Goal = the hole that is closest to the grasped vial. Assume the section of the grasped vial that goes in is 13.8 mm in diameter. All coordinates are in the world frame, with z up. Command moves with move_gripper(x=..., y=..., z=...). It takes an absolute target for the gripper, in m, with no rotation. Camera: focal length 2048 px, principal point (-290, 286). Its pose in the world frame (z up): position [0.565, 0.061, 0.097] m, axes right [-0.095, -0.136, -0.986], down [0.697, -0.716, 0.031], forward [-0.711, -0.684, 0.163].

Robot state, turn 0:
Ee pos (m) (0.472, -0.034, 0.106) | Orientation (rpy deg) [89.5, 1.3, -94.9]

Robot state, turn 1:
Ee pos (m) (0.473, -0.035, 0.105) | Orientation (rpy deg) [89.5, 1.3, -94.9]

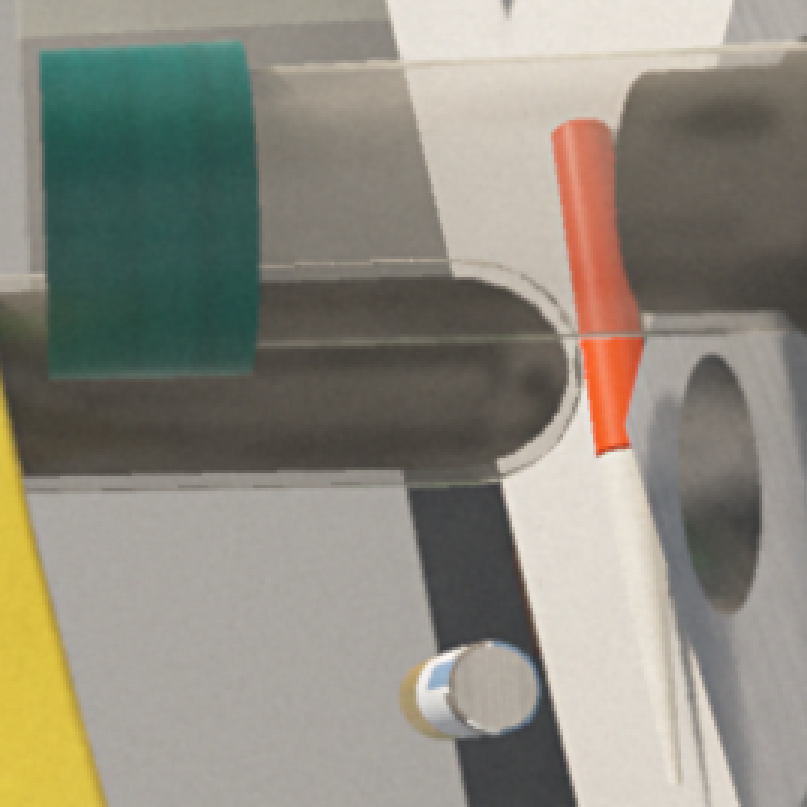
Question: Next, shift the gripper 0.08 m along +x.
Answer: move_gripper(x=0.553, y=-0.035, z=0.105)
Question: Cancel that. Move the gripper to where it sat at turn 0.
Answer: move_gripper(x=0.472, y=-0.034, z=0.106)
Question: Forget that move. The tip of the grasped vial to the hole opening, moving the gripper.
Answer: move_gripper(x=0.485, y=-0.032, z=0.101)
